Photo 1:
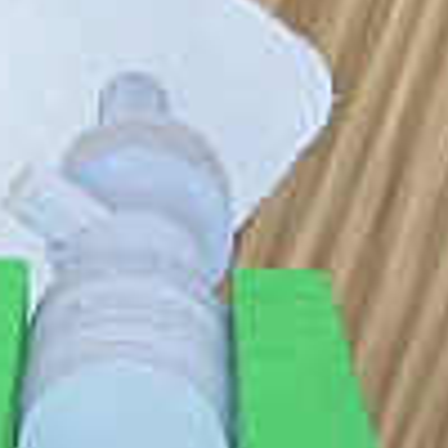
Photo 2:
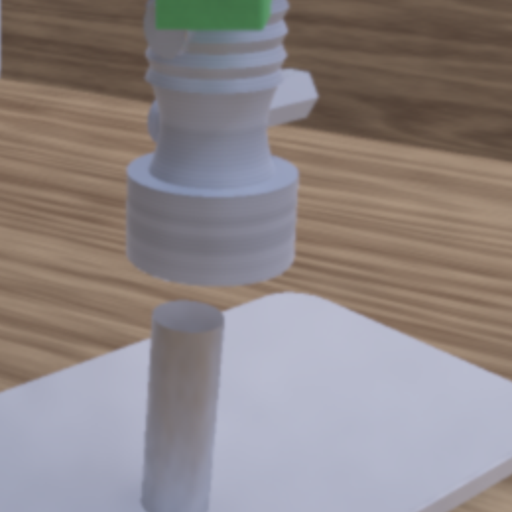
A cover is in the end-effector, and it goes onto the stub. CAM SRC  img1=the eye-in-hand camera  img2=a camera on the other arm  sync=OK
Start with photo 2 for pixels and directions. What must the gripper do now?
Tilt the cover's tail end 2.4 deg right, pivoting on its leading end. Move the cover 2 mm left and 1 mm farther from the camera. Then guide it straight on.
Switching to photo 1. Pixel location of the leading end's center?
(141, 194)
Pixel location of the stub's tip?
(131, 182)
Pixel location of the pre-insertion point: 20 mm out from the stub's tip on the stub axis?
(128, 255)
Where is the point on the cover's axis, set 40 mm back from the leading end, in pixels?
(127, 387)
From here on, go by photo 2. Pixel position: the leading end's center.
(209, 255)
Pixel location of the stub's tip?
(188, 316)
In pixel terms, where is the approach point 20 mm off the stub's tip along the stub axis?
(199, 156)
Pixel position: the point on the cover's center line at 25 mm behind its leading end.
(215, 40)
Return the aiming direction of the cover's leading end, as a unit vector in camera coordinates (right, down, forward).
[0.03, 0.94, 0.33]
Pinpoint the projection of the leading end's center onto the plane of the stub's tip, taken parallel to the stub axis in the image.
(203, 322)
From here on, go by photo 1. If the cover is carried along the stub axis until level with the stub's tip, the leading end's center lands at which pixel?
(141, 165)
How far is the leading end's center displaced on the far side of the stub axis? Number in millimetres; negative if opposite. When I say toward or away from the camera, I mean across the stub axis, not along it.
-2
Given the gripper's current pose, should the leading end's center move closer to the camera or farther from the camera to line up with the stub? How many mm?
farther, 2 mm
